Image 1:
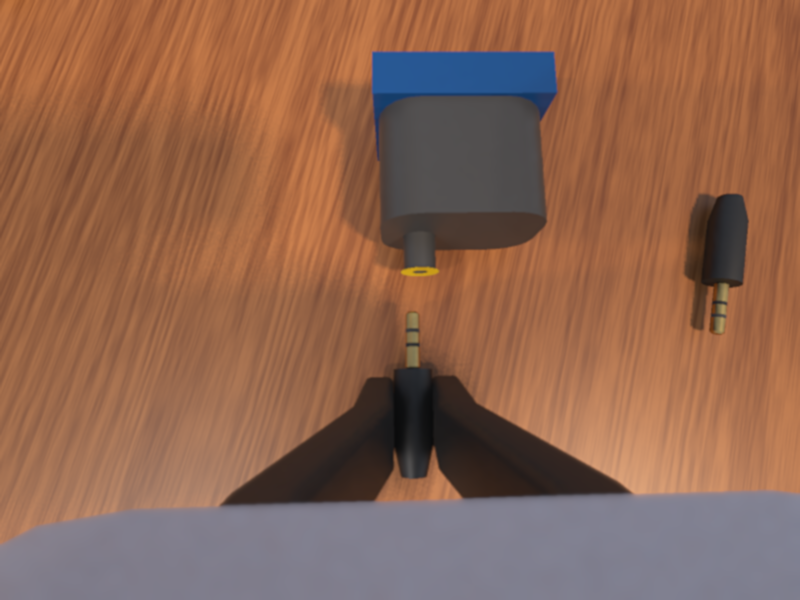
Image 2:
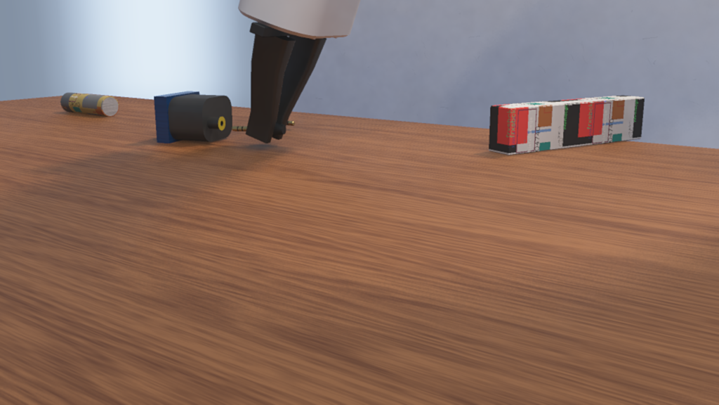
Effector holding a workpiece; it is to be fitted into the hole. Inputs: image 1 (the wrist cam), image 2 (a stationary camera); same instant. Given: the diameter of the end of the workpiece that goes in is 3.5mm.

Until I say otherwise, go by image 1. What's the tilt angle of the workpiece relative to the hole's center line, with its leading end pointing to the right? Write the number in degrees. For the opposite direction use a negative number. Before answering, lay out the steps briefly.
Leading end at (412, 312)
30 mm back along its center line: (413, 437)
If it were straight, that would be at (415, 437)
The difference has a component of 1.6 px to the left
At about 4.23 px/mm, that's 1.6 / 4.23 = 0.4 mm
Its back end leans asin(0.4 / 30) = 1° that way, so its leading end points to the right
So: +1

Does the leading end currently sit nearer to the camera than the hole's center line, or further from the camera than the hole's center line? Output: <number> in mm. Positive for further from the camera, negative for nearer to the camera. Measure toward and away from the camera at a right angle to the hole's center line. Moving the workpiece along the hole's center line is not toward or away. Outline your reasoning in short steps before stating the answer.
Image 1: leading end at (412, 312), hole at (420, 271)
Image 2: leading end at (232, 128), hole at (221, 123)
Let g be the gap along the axis, d the offset away from image 1's camera, and s the offset to the right in image 1
s ≈ -2.2 mm
In image 1 it looks 9.9 mm out along the axis: 0.98 g + 0.22 d = 9.9
In image 2 it looks 3.1 mm across the axis (down is positive): 0.98 d - 0.2 s = 3.1
Solving: g = 9.5 mm, d = 2.7 mm
So: +2.7

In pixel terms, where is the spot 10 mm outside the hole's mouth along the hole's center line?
(421, 312)

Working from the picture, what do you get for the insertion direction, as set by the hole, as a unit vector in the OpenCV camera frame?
[-0.02, -0.99, 0.16]

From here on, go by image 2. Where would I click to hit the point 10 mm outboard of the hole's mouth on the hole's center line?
(234, 124)

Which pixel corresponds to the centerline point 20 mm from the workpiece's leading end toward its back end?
(258, 129)

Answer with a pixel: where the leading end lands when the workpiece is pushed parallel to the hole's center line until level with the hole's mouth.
(220, 128)

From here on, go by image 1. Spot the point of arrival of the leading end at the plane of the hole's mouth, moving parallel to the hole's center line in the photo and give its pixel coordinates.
(411, 274)
